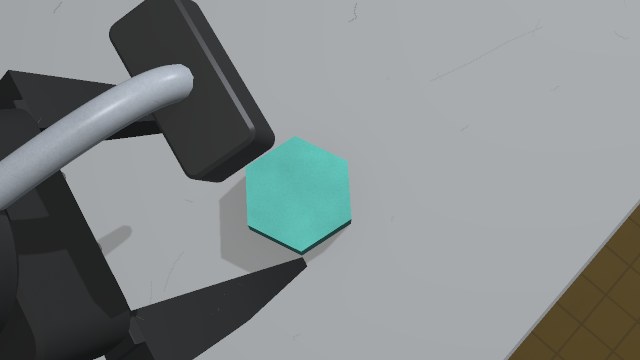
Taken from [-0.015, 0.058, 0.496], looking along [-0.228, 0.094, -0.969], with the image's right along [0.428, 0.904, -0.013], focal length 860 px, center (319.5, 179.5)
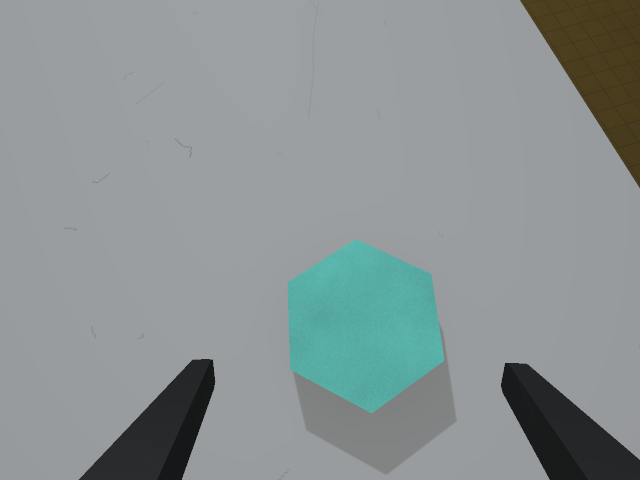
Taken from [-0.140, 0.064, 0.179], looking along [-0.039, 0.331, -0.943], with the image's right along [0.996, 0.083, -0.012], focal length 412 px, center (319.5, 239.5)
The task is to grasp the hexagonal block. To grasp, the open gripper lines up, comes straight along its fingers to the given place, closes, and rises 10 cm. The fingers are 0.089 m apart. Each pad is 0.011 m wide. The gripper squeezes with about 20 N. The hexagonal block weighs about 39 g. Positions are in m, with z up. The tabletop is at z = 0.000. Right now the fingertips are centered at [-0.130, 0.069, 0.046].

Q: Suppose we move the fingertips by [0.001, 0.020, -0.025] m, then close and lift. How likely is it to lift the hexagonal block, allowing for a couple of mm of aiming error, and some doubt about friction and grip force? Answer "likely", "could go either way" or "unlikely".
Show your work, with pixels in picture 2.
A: Open fingertips: [241, 318] and [475, 320]
Their height above the table: 0.021 m
Way in: clear.
Between the pads: nothing. They close 0.004 m short of it.
Answer: unlikely

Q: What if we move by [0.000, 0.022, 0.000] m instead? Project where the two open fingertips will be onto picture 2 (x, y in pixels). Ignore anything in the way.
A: [223, 301] and [497, 304]

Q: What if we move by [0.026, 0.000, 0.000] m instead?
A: [298, 378] and [590, 381]
